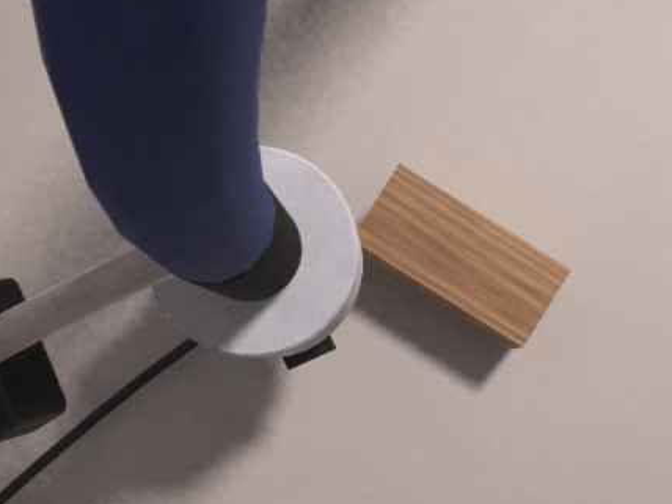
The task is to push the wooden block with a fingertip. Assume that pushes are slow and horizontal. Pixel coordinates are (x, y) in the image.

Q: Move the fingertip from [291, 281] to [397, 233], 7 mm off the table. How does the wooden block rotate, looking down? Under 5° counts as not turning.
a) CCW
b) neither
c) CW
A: c
